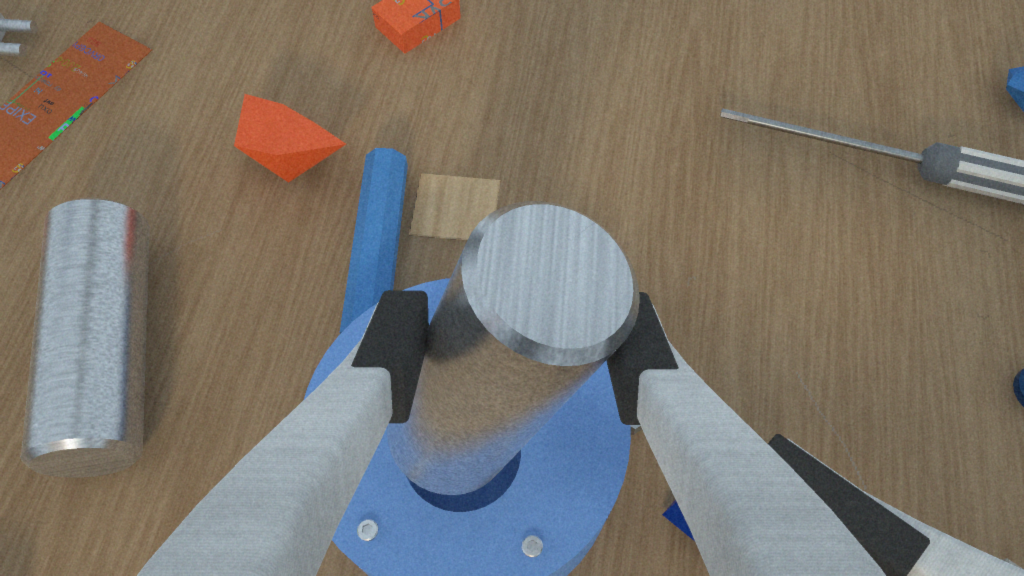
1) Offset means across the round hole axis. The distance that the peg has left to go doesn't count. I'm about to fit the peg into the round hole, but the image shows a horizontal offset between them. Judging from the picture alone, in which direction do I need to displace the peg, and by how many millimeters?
Right, 2.5 mm.
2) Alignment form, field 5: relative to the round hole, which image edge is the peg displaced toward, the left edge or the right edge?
Left edge
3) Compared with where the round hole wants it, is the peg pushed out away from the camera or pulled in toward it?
Pushed out
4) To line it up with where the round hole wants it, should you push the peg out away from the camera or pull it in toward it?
Pull in
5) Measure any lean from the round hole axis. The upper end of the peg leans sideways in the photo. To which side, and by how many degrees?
Right, 16°
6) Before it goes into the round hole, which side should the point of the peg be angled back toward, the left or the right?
It should be angled back toward the right.
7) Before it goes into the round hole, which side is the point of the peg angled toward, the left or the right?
It's angled toward the left.
